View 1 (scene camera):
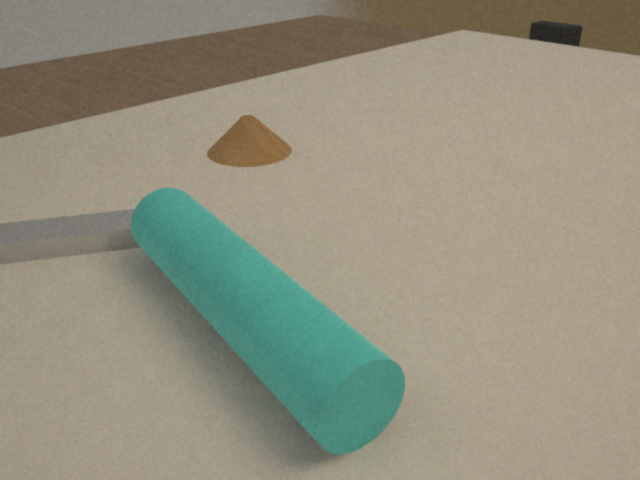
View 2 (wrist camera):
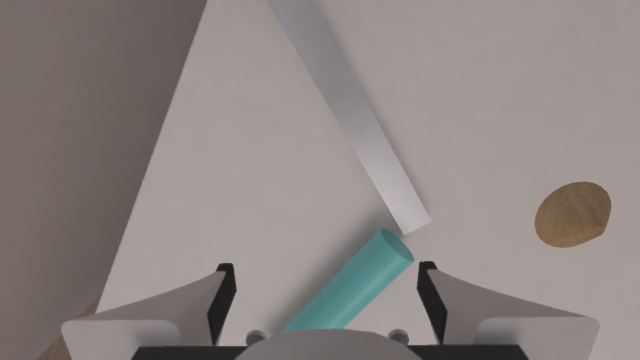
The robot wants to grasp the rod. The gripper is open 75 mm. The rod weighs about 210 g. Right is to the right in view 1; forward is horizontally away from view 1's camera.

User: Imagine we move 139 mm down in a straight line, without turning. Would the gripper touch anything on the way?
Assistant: No.
